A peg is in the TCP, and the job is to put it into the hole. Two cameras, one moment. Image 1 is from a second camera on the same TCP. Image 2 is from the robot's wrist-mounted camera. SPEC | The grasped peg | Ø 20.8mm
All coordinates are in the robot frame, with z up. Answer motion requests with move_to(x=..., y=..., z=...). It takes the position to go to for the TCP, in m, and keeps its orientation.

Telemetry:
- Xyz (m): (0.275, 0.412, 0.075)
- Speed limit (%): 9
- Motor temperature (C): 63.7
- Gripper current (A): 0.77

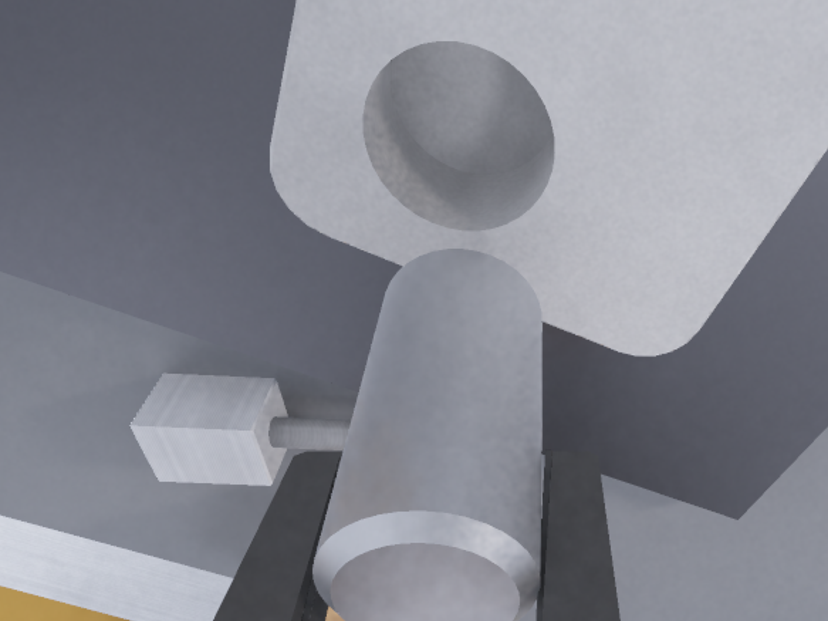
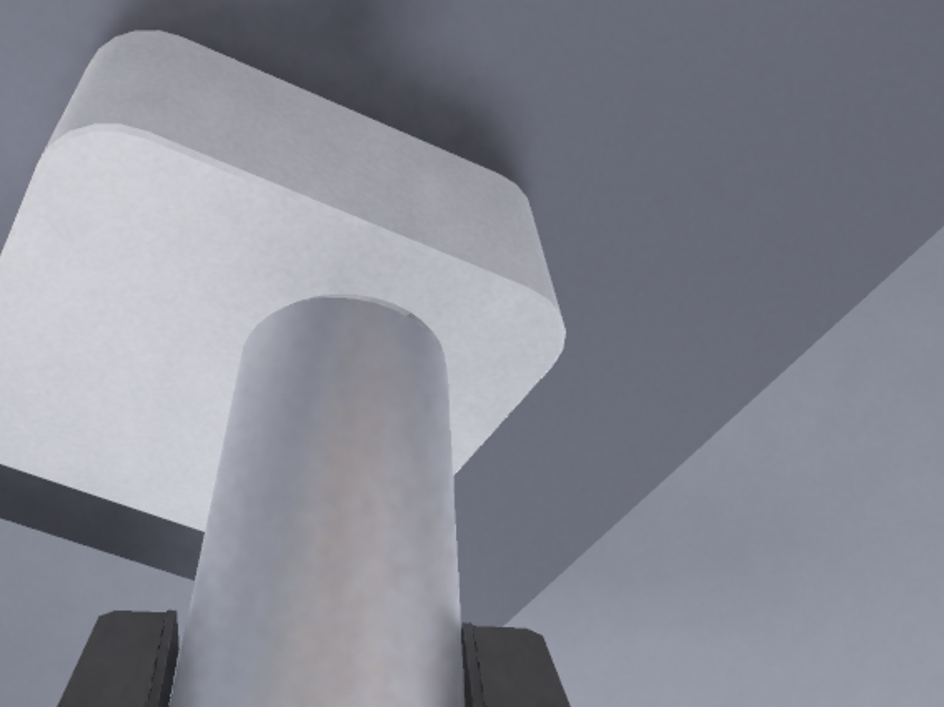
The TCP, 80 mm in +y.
move_to(x=0.275, y=0.492, z=0.075)
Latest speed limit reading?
9%
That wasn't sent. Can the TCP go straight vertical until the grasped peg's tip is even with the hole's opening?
move_to(x=0.275, y=0.412, z=0.061)
